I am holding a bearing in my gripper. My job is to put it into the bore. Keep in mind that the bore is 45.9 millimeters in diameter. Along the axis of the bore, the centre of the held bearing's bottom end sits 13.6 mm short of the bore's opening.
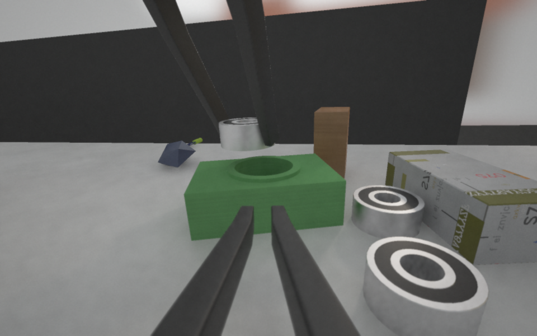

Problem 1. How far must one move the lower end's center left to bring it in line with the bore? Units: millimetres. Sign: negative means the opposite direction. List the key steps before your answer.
Lower end at (248, 144), bore at (263, 165)
Gap along the axis ≈ 13.6 mm
Pushed straight in, it lands at (249, 159)
Its miss has a component of 14.1 px left
Scale that way ≈ 1.22 px/mm
Offset = 14.1 / 1.22 = 11.6 mm
So: -11.6
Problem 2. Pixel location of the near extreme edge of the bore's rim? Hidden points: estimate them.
(265, 175)
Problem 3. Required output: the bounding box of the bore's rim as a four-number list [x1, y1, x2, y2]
[234, 157, 293, 175]
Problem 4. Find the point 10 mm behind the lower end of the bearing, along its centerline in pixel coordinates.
(247, 132)
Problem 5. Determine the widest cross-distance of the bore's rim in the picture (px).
58
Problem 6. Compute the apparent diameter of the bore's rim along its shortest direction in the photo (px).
18
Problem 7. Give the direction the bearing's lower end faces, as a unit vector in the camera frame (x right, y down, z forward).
[0.04, 0.95, 0.32]
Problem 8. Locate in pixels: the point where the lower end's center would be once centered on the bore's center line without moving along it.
(263, 148)
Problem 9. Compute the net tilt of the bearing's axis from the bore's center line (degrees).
0
